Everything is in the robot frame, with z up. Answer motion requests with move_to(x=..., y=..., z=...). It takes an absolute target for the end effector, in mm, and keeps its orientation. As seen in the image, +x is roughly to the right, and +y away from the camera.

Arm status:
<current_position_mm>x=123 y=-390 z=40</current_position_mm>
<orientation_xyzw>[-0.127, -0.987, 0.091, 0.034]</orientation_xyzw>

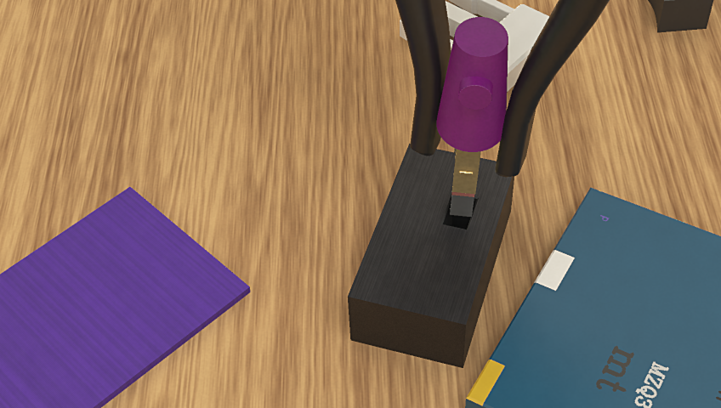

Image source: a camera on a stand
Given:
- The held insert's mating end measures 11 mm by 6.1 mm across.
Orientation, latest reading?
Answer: [-0.127, -0.987, 0.091, 0.034]

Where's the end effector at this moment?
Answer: x=123 y=-390 z=40

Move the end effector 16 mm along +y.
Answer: move_to(x=123, y=-374, z=40)
